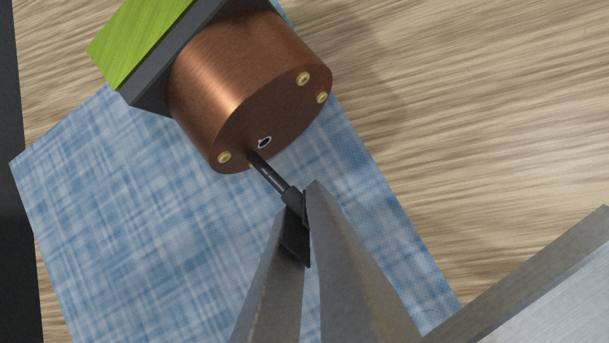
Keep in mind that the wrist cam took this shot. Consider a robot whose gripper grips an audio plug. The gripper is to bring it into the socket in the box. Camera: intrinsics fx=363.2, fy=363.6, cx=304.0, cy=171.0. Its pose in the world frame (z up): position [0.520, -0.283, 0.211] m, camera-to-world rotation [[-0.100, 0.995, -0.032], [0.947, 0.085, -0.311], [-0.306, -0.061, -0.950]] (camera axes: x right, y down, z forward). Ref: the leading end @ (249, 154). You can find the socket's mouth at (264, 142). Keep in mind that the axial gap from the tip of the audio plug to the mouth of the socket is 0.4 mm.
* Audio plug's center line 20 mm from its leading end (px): (274, 179)
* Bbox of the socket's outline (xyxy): [259, 137, 269, 146]
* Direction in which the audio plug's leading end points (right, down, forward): [-0.68, -0.66, 0.33]
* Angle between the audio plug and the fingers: 60°
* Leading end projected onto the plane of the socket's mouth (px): (249, 153)
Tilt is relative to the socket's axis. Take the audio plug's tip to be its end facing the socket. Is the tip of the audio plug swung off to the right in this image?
No.
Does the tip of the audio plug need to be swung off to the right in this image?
Yes.
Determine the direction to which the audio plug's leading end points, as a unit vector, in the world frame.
[-0.59, -0.80, -0.06]
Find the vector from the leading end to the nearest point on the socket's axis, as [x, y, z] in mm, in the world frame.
[-6.8, 6.4, -3.5]
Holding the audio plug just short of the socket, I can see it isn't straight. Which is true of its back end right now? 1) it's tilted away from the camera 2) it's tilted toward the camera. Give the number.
2
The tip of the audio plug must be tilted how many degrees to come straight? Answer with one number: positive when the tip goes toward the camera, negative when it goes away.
+5°
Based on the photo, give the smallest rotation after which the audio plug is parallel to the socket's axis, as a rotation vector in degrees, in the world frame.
[-3, 2, -7]
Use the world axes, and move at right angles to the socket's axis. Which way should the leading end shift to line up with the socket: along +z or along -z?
-z
